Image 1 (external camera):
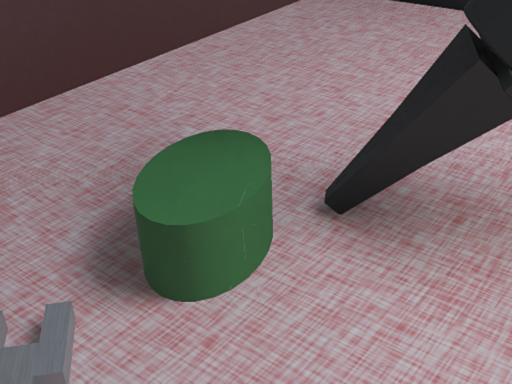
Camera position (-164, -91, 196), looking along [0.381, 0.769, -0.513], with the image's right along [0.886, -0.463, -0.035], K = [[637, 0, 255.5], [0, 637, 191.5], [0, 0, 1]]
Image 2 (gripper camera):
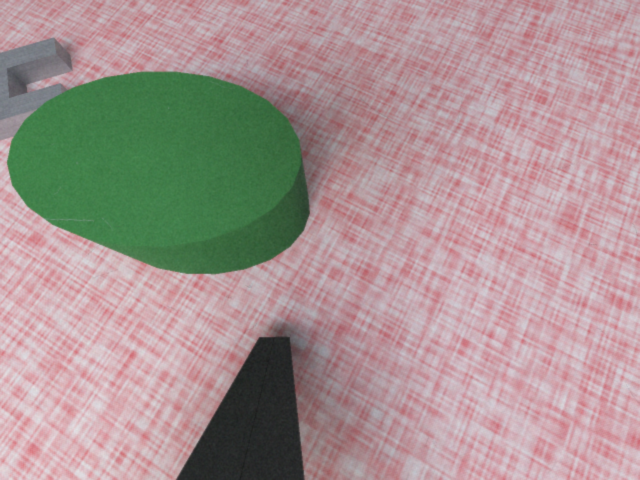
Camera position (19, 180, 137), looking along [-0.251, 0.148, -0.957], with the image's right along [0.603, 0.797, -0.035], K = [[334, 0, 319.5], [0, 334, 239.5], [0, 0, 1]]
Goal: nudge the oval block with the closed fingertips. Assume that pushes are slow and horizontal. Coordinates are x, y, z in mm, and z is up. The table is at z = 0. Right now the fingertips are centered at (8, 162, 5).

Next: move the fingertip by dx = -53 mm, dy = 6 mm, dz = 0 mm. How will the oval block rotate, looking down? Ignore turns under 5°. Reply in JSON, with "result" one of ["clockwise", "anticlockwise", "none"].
{"result": "none"}

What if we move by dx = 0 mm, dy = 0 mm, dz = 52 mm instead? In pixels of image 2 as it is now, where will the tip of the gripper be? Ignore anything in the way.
(240, 351)

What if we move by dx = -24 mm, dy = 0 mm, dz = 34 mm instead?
(213, 283)
